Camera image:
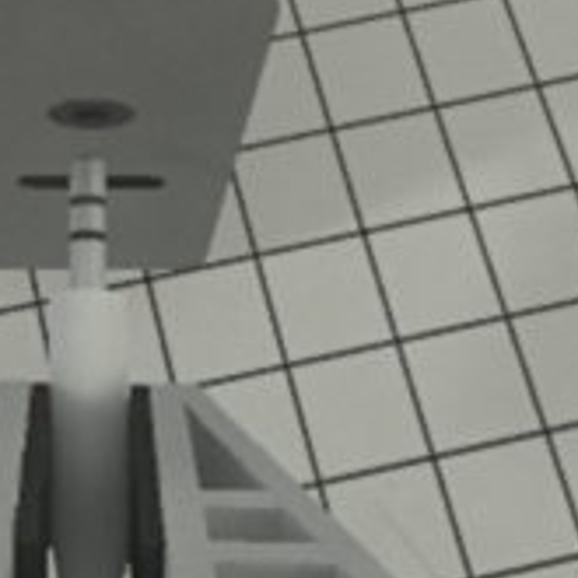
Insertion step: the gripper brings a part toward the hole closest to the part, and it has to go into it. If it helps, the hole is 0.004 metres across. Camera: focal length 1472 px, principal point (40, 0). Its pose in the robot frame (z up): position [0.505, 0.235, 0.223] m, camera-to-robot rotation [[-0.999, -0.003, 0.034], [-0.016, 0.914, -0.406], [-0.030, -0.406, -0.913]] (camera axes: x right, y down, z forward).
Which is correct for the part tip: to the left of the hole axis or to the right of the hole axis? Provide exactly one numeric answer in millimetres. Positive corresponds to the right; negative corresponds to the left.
0
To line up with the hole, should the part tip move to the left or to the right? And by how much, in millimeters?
0 mm
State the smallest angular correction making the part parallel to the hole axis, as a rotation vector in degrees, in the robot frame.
[0, 0, -1]
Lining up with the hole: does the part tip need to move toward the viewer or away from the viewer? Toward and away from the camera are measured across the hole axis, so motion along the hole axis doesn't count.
Toward
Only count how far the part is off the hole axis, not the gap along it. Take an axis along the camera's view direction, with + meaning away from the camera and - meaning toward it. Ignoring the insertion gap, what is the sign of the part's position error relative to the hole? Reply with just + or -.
+
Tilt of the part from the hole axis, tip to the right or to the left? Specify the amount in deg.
Left, 0.7°
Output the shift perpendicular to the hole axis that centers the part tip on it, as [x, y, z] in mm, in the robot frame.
[-0.4, 0.0, 3.5]
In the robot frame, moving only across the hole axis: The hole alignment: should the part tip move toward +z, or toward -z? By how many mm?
+z, 3 mm
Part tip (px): (86, 158)
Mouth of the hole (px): (91, 114)
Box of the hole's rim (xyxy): [71, 107, 111, 121]
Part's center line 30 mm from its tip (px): (89, 471)
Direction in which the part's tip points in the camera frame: [0.00, -0.91, 0.41]
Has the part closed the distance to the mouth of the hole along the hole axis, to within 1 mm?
No
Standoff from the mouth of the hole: 3 mm
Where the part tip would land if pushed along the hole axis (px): (86, 125)
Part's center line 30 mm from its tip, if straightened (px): (85, 471)
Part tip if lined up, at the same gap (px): (91, 148)
